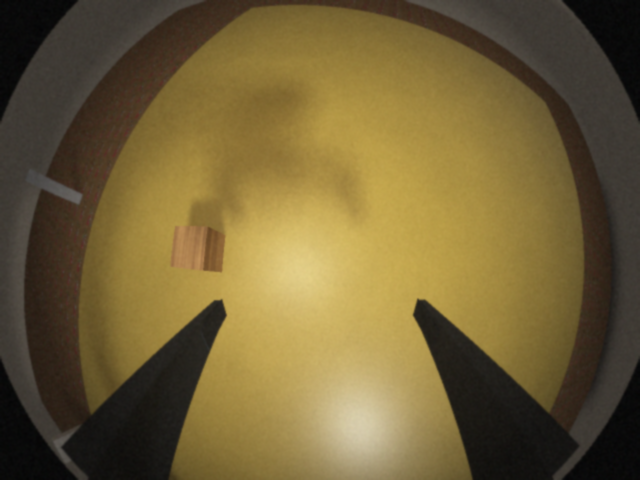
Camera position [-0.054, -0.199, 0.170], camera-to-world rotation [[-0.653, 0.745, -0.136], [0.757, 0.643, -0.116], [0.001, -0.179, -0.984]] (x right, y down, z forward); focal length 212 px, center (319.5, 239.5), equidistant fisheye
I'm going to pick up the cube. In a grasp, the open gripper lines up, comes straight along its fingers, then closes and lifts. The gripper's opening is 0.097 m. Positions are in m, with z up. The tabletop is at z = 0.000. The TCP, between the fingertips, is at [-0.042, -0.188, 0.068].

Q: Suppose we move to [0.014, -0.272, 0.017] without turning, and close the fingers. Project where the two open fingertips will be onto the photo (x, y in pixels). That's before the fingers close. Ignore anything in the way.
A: [155, 275] and [249, 282]

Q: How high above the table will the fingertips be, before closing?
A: 0.017 m

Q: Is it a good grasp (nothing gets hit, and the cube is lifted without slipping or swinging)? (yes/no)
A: no
